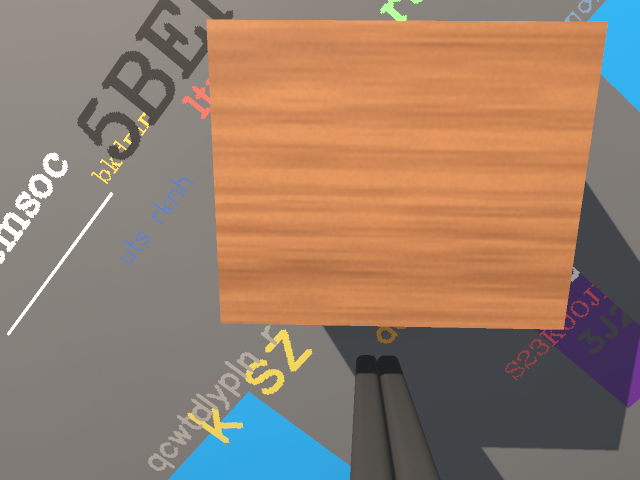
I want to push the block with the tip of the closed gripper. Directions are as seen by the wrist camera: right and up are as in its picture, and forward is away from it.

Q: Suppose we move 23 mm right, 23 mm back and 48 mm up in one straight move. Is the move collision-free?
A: No.

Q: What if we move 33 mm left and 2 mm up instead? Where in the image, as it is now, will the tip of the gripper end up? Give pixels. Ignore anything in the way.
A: (238, 370)
